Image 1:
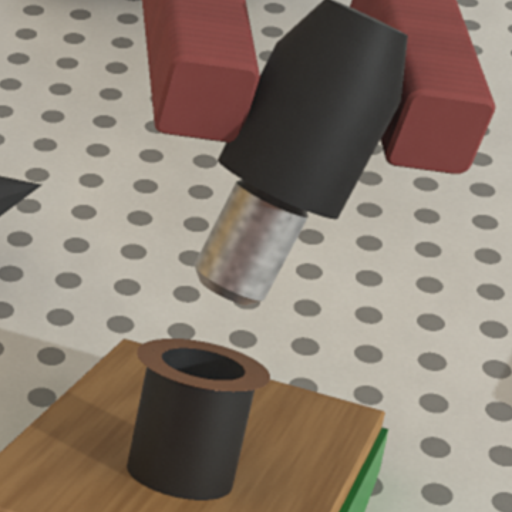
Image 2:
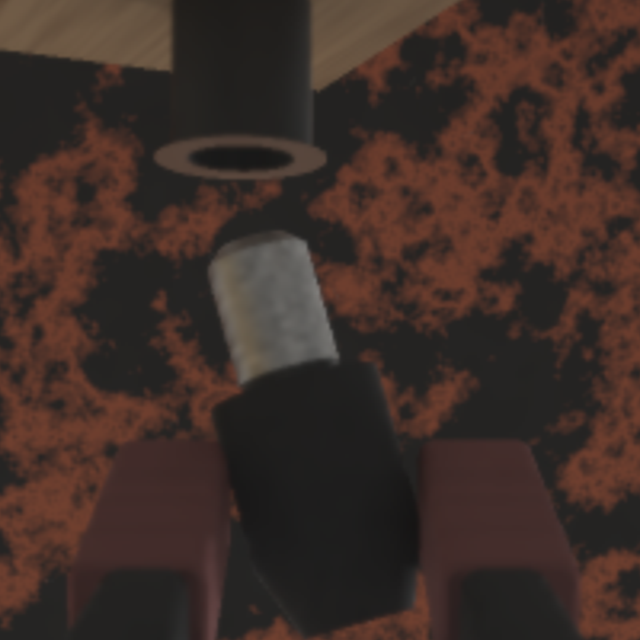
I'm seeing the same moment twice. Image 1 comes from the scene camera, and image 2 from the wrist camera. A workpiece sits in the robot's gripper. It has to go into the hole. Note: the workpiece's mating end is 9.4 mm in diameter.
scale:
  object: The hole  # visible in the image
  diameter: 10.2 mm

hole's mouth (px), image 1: (203, 364)
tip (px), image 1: (224, 291)
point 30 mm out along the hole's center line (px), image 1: (254, 123)

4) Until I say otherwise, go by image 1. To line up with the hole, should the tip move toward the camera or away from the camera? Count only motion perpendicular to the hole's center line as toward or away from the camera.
toward
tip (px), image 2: (252, 243)
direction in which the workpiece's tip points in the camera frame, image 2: [-0.27, -0.95, 0.13]
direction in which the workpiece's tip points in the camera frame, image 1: [-0.40, 0.87, 0.28]
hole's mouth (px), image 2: (240, 158)
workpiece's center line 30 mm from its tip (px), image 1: (341, 64)
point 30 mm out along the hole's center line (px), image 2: (239, 477)

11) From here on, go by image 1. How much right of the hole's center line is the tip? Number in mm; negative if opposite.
0.6

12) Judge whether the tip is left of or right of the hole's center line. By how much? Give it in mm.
right, 0.6 mm
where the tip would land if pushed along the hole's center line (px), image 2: (253, 151)
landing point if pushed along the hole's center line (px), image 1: (209, 357)

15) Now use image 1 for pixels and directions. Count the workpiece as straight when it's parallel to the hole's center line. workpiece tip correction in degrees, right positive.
14.8

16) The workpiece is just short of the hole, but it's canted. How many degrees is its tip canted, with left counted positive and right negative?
+14.8°

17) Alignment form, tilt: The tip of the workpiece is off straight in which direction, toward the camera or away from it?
The tip is off straight by 5.3° toward the camera.
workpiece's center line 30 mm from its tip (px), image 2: (341, 558)
